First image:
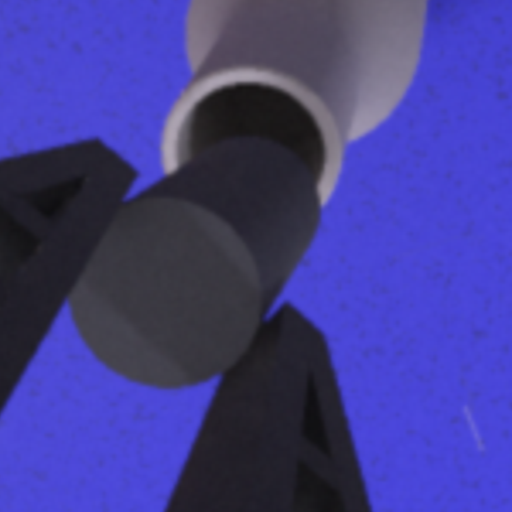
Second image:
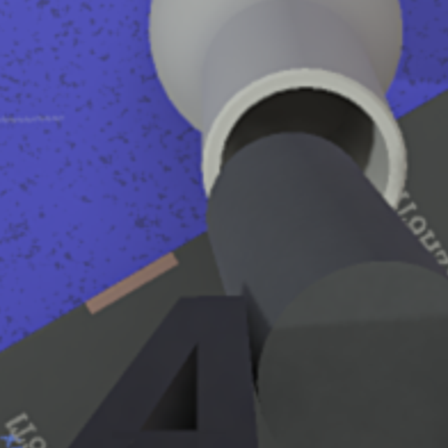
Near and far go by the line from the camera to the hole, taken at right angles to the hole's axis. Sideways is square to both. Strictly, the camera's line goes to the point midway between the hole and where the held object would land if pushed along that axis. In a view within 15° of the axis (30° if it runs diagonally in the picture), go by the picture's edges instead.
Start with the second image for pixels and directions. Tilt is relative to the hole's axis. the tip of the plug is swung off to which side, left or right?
left
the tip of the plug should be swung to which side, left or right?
right
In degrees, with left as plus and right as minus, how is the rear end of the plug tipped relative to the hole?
-8°
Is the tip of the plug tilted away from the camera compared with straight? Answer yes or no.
no
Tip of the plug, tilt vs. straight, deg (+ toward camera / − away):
2°
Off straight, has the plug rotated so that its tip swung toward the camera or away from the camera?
Toward the camera
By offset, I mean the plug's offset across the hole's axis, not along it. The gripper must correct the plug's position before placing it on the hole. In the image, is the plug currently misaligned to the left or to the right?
To the left
